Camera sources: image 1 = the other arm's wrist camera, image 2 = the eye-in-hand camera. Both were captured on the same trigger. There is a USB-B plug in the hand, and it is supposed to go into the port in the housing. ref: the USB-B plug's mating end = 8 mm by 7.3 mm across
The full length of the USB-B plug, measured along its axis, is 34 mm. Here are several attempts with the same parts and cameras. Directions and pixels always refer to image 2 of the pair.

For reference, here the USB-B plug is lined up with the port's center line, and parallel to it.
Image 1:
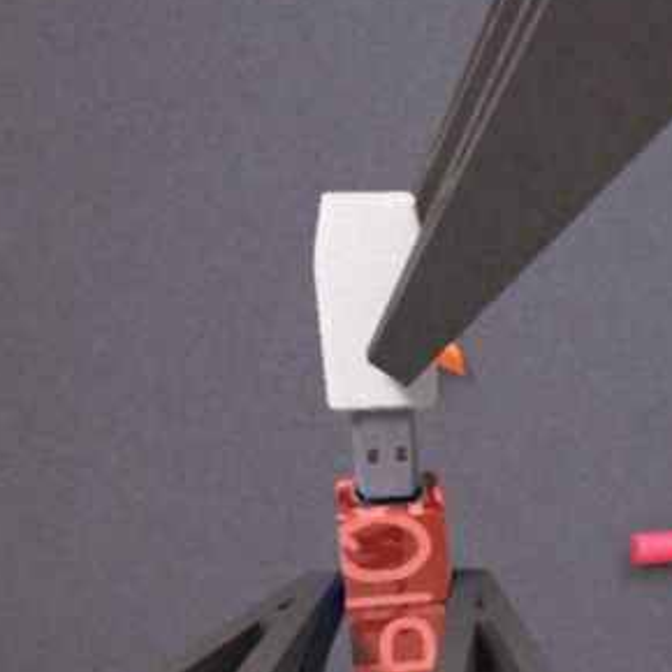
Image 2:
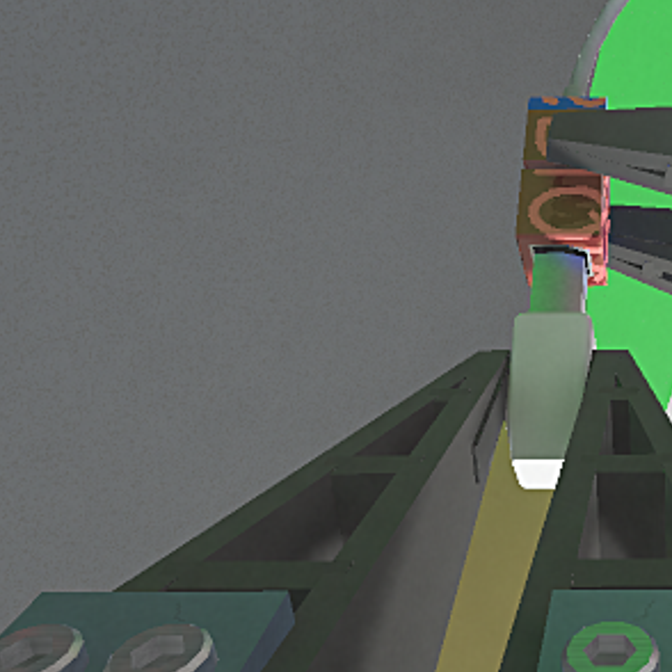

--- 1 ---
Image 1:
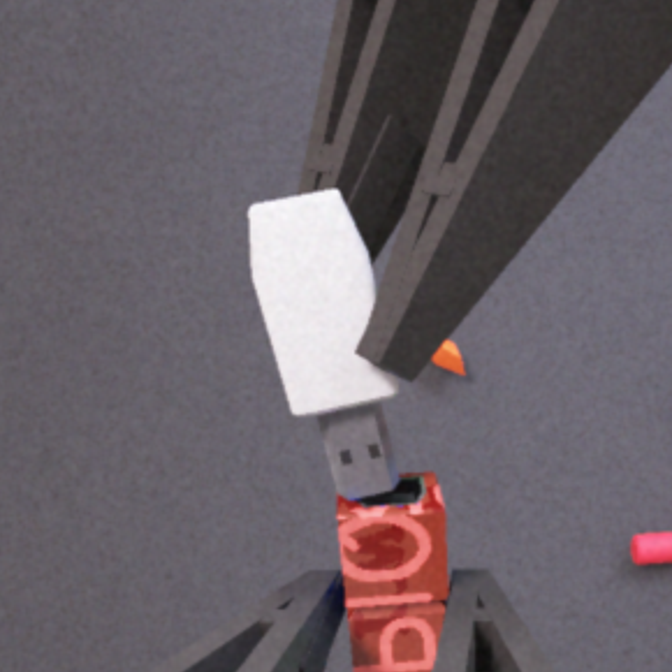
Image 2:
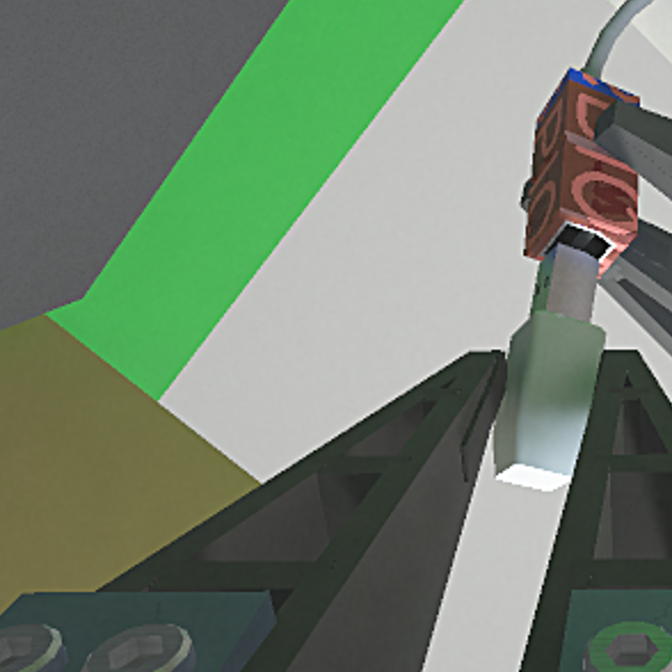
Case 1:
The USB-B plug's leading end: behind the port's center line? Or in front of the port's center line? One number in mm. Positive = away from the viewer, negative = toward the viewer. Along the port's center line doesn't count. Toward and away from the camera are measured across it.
2.2

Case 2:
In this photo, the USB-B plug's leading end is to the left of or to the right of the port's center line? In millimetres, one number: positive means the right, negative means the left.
-1.1

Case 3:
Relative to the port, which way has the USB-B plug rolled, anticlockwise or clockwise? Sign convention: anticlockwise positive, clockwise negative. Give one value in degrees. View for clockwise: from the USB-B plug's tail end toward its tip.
2.1

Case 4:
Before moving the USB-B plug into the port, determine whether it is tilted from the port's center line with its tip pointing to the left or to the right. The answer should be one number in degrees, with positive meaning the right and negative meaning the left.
5.4

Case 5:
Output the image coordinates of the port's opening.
[579, 247]

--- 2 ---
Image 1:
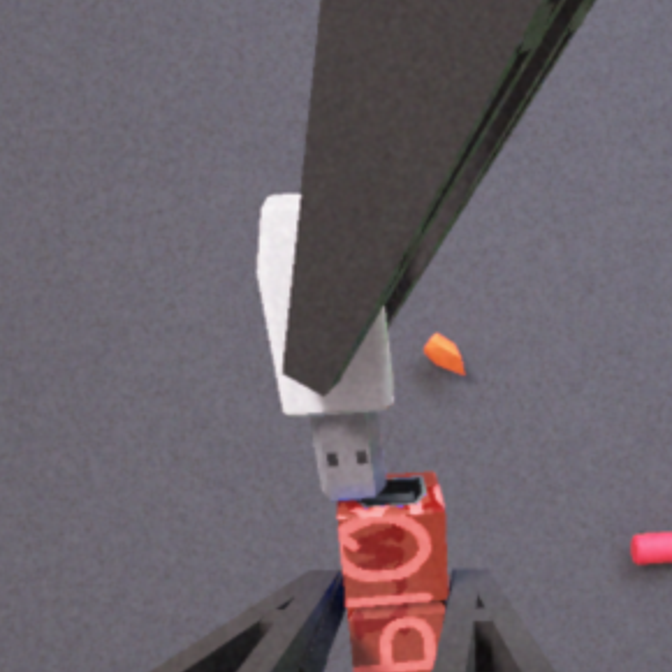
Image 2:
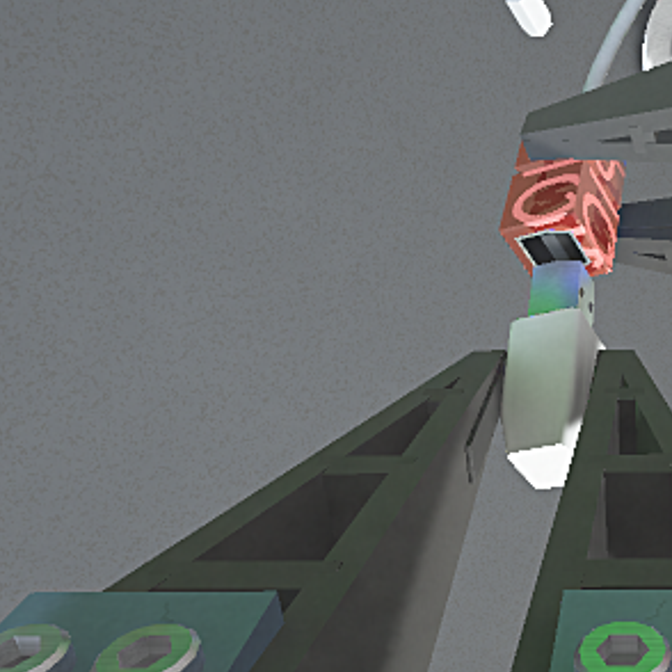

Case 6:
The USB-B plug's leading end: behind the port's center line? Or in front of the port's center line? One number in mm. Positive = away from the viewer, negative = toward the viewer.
3.7

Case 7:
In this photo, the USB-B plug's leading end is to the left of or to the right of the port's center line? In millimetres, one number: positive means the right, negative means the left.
2.2

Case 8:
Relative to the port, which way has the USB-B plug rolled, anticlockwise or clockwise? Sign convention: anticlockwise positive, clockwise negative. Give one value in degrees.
-3.2

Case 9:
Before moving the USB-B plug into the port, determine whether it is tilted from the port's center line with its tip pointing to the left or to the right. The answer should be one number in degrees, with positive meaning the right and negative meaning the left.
-4.1

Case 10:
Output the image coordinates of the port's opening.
[555, 253]
